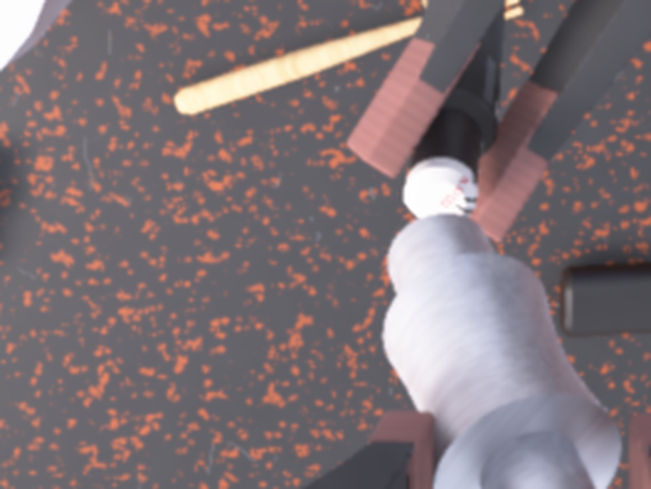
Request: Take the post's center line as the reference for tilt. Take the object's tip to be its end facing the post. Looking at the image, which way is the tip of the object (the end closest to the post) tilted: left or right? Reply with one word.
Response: left

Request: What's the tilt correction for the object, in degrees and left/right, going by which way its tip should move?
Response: 18° right

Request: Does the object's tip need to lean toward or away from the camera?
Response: It needs to lean toward the camera.

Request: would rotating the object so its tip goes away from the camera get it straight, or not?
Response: no

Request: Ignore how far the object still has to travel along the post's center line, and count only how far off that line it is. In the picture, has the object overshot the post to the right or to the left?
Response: It has overshot to the right.

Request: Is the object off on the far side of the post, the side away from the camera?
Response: Yes
